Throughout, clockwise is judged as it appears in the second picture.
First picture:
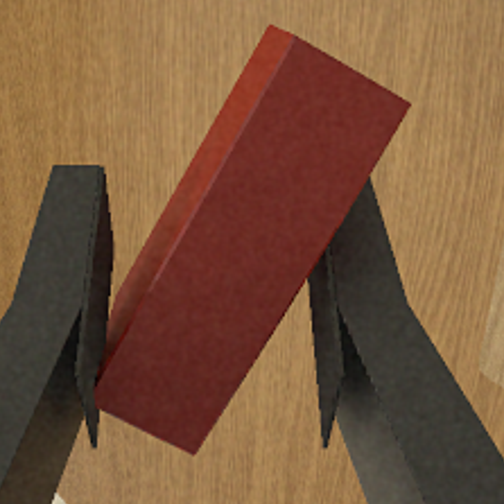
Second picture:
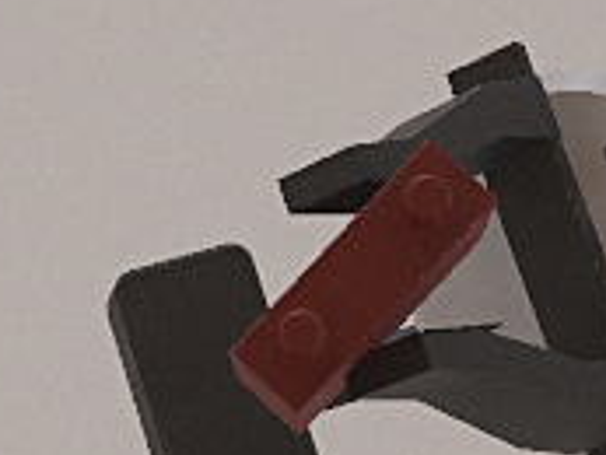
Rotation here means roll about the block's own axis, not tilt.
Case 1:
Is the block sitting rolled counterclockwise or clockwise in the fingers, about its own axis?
Counterclockwise
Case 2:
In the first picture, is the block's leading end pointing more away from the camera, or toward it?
Away
